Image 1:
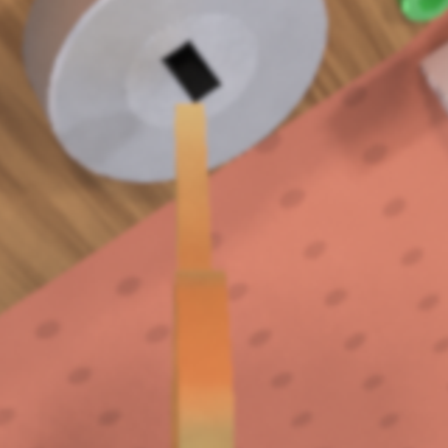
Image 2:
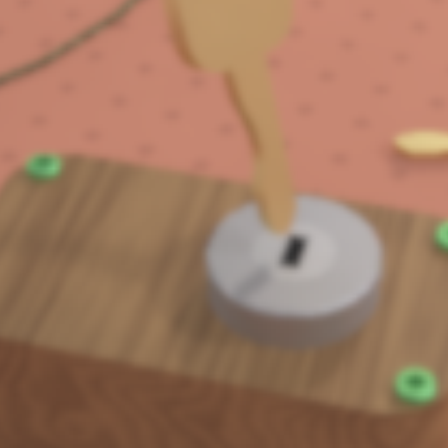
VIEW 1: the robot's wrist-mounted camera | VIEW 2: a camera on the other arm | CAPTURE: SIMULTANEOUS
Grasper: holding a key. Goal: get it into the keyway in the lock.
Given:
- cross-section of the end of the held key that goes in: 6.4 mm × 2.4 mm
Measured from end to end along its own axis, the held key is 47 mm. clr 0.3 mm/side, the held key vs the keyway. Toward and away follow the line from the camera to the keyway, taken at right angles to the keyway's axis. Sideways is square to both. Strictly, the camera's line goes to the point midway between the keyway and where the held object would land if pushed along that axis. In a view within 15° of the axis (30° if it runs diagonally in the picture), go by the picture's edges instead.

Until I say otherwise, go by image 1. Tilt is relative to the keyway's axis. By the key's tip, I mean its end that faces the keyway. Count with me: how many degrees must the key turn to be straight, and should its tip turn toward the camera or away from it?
14 degrees, toward the camera.
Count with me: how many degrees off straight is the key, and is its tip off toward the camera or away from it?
14 degrees, away from the camera.
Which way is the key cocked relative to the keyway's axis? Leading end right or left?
right
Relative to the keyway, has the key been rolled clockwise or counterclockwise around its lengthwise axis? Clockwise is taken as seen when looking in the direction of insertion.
clockwise
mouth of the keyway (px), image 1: (191, 72)
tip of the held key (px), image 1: (188, 112)
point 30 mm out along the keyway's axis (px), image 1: (340, 317)
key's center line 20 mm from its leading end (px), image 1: (193, 269)
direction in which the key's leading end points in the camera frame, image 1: [0.03, -0.66, 0.75]
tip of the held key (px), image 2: (280, 232)
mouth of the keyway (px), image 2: (294, 251)
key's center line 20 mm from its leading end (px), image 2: (253, 107)
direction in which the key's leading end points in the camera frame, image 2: [0.21, 0.88, 0.43]
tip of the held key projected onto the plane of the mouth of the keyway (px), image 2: (280, 250)
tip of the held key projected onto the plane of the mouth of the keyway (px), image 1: (173, 86)
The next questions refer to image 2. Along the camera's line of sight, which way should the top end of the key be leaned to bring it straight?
Toward the camera
